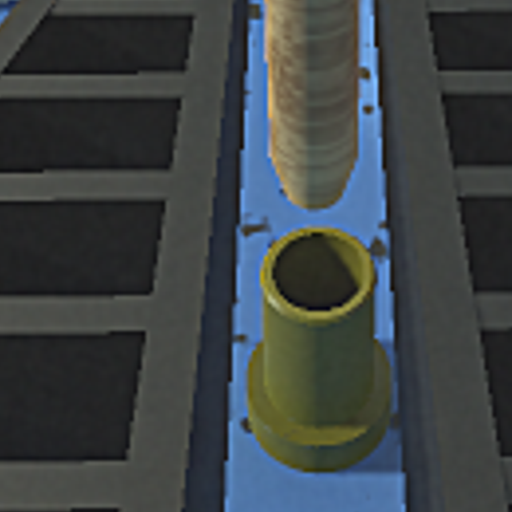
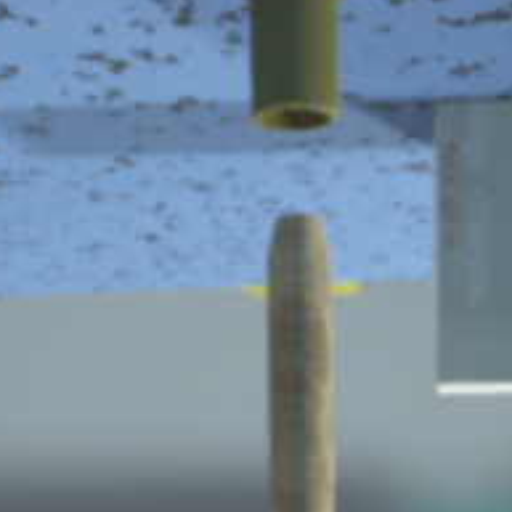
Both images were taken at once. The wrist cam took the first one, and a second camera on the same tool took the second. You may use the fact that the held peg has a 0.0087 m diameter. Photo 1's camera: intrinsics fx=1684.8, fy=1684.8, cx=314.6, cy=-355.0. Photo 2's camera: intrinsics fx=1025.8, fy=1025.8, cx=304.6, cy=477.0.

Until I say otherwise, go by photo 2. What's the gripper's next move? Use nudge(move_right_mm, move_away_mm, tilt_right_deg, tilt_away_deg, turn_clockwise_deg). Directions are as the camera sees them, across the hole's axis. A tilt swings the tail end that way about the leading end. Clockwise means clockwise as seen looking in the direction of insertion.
nudge(-0.3, -0.2, 0, 0, 0)
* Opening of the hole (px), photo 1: [318, 271]
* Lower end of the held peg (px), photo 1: [314, 185]
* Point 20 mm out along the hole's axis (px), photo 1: [317, 139]
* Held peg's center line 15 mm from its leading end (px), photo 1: [313, 79]
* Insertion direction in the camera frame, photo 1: [0.01, 0.84, 0.54]
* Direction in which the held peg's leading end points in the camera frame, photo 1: [0.01, 0.84, 0.54]
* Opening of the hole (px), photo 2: [294, 119]
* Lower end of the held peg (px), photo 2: [297, 217]
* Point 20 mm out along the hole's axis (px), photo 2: [296, 268]
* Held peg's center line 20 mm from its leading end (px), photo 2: [299, 365]
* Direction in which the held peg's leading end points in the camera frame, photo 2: [-0.01, -1.00, -0.04]
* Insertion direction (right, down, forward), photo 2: [-0.01, -1.00, -0.04]
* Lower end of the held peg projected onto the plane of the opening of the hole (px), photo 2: [297, 120]
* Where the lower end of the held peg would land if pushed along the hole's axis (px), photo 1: [315, 270]
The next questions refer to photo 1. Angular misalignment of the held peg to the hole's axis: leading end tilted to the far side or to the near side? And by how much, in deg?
0 degrees
